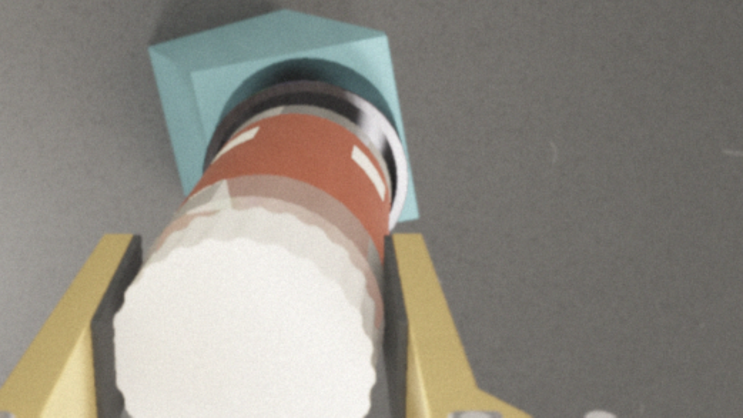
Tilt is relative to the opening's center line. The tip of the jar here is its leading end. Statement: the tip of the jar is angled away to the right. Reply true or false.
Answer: true
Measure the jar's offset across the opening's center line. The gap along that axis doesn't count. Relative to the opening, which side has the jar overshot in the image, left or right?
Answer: Left
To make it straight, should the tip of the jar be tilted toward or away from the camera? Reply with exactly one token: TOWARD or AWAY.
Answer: TOWARD
